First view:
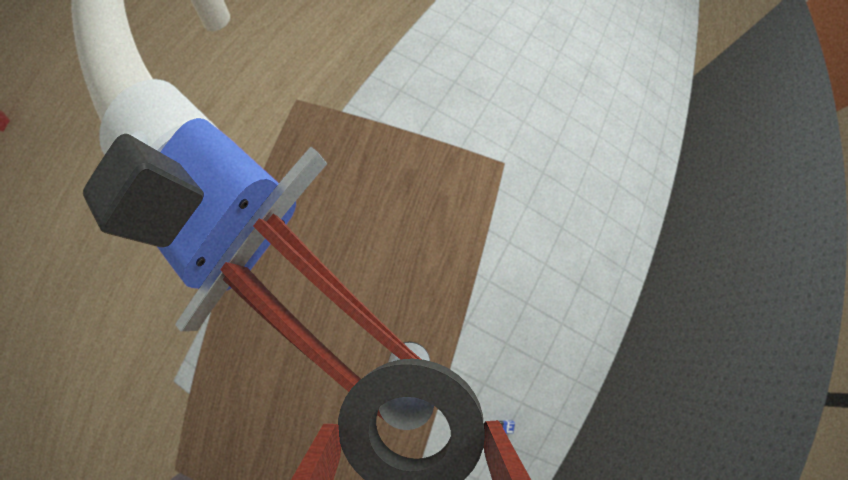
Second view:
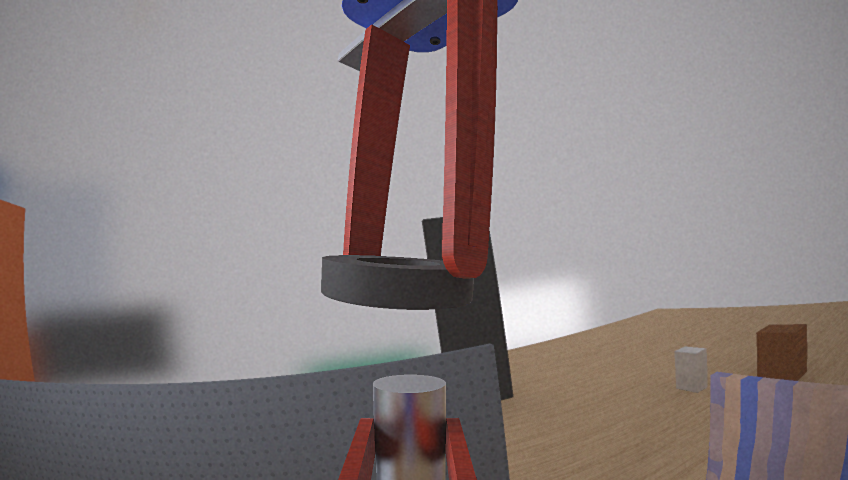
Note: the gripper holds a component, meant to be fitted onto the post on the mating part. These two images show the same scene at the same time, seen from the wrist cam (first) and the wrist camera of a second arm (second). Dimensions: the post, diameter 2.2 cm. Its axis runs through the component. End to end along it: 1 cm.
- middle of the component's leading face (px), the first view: [413, 424]
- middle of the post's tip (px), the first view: [406, 404]
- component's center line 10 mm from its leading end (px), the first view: [409, 435]
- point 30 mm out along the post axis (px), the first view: [403, 433]
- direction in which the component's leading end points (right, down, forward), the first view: [0.12, 0.13, 0.98]
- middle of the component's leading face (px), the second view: [396, 294]
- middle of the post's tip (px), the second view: [409, 383]
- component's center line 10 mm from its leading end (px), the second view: [398, 261]
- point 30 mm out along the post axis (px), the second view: [408, 284]
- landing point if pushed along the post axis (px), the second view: [397, 382]
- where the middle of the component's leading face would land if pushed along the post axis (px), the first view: [414, 400]
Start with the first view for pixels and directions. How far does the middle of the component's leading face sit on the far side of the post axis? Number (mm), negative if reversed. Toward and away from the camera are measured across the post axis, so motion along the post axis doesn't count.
-2.1
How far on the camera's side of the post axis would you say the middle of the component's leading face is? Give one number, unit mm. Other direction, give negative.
2.1
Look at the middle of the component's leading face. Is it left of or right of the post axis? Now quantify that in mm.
3.1 mm right
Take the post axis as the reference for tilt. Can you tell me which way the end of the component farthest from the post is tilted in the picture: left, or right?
Left
